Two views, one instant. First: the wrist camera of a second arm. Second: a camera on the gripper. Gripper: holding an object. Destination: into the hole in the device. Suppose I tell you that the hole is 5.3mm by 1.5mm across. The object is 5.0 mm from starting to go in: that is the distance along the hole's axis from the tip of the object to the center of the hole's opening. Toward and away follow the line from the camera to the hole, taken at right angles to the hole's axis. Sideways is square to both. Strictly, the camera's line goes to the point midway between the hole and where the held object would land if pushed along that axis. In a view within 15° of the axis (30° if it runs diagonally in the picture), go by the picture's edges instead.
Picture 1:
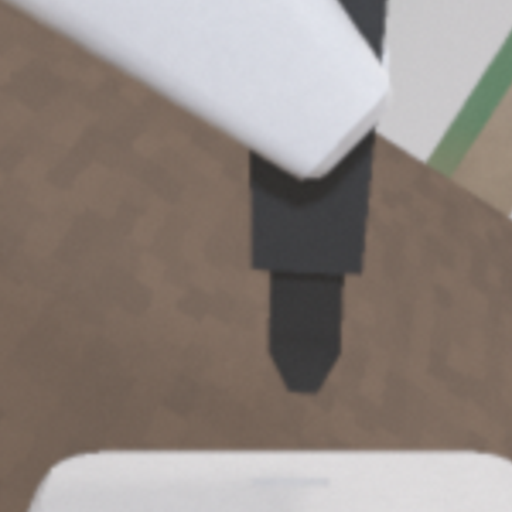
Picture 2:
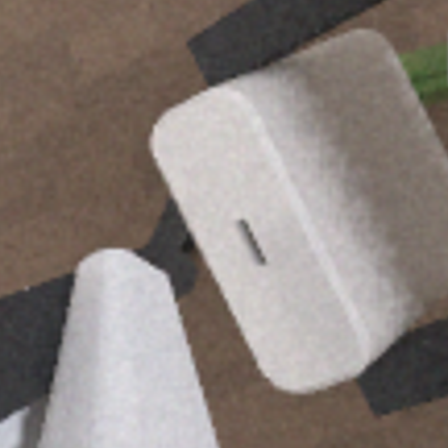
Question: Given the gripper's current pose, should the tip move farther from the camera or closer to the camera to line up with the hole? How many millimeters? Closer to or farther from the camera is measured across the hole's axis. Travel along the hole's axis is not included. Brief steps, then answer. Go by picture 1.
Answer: Picture 1: tip at [302, 392], hole at [290, 482]
Picture 2: tip at [192, 264], hole at [250, 242]
Let g be the gap along the axis, d the offset away from picture 1's camera, and s the offset to the right in picture 1
s ≈ 1.0 mm
In picture 1 it looks 6.3 mm out along the axis: 0.92 g + 0.38 d = 6.3
In picture 2 it looks 6.3 mm out along the axis: 0.51 g + 0.86 d - 0.06 s = 6.3
Solving: g = 5.0 mm, d = 4.4 mm
Final answer: closer, 4.4 mm

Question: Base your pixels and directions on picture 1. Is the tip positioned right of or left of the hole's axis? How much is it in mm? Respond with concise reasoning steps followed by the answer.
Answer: Tip at [302, 392], hole at [290, 482]
Gap along the axis ≈ 5.0 mm
Pushed straight in, it lands at [303, 458]
Its miss has a component of 13.8 px right
Scale that way ≈ 14.23 px/mm
Offset = 13.8 / 14.23 = 1.0 mm
Final answer: right, 1.0 mm

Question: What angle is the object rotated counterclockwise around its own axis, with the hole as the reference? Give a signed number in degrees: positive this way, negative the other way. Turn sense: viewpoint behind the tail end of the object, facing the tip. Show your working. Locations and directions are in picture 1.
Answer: Across its tip, its midline runs from [288, 391] to [317, 393]
Matched to the hole, that would run from [288, 391] to [317, 393]
So it's rolled about 0°
Final answer: 0

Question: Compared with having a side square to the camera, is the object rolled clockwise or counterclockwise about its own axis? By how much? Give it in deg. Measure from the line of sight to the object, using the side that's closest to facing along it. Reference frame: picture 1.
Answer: clockwise, 1°

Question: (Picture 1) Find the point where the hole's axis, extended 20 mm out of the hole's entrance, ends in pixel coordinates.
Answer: [284, 196]

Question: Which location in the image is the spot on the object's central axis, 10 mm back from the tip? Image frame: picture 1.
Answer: [308, 252]

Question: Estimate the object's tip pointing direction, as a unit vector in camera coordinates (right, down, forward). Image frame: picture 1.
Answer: [-0.05, 0.92, 0.39]

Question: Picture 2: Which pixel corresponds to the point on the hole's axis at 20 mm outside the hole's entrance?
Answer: [159, 299]

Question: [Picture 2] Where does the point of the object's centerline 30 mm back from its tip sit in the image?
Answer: [24, 344]

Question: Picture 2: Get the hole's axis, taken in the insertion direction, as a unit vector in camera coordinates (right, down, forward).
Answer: [0.60, -0.30, 0.74]

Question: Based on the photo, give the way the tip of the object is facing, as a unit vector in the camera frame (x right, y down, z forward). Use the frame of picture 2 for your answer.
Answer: [0.64, -0.26, 0.72]

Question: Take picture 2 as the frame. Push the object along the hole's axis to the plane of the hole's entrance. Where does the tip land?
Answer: [214, 251]
